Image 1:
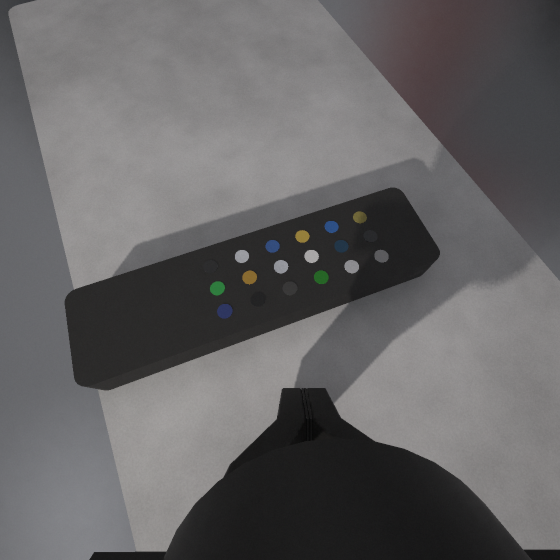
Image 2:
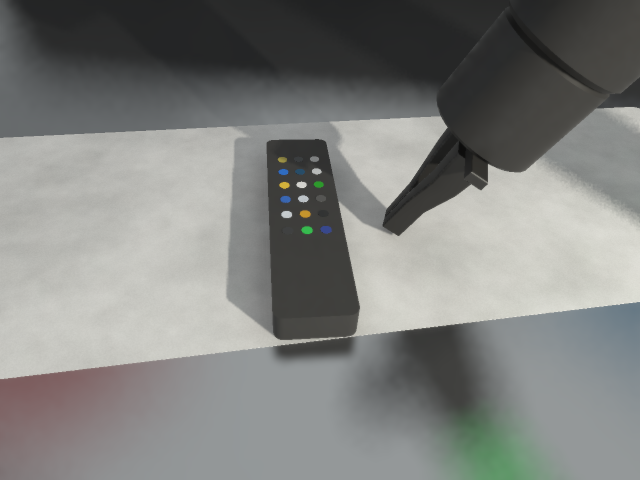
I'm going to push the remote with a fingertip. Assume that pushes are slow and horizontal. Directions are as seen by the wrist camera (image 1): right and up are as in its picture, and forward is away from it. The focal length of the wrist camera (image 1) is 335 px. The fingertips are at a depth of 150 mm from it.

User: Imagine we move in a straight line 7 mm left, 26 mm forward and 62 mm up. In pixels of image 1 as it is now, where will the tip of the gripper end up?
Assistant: [287, 267]

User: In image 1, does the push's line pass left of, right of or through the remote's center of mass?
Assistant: Right of it

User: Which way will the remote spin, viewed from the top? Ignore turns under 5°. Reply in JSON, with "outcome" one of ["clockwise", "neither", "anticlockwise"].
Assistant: {"outcome": "anticlockwise"}

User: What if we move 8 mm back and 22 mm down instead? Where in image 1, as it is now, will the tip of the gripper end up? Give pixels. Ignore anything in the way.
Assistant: [305, 461]
